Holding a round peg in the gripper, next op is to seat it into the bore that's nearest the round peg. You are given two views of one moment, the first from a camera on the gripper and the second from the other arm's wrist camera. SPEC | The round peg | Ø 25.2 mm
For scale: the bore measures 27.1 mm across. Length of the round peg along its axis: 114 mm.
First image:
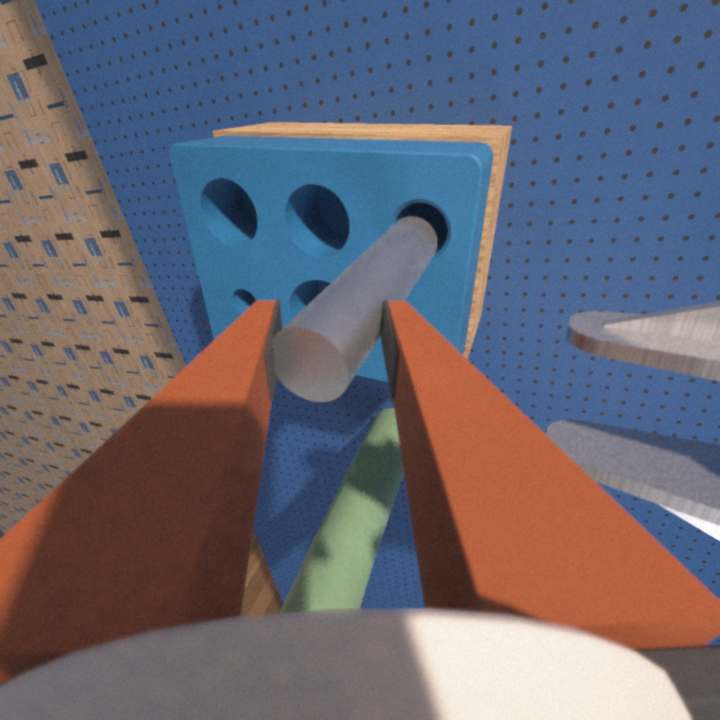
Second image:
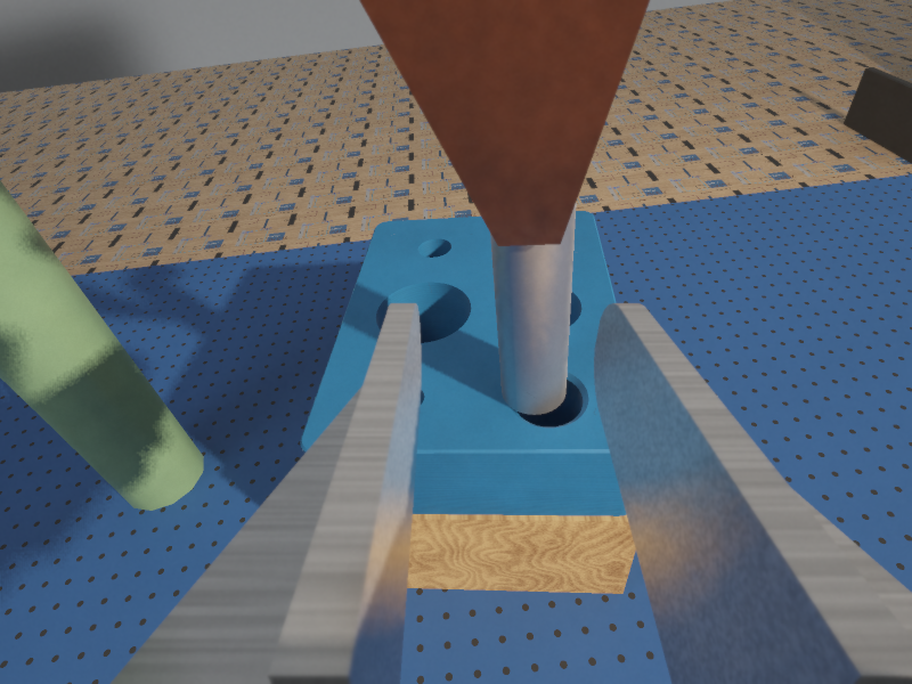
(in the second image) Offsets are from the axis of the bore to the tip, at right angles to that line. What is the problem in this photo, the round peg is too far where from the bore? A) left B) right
A
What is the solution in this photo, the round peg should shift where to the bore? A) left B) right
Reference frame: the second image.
B
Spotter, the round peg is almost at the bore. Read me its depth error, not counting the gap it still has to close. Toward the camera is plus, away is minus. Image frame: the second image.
-2.9 mm
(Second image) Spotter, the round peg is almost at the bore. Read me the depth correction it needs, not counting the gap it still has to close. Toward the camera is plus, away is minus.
+2.9 mm
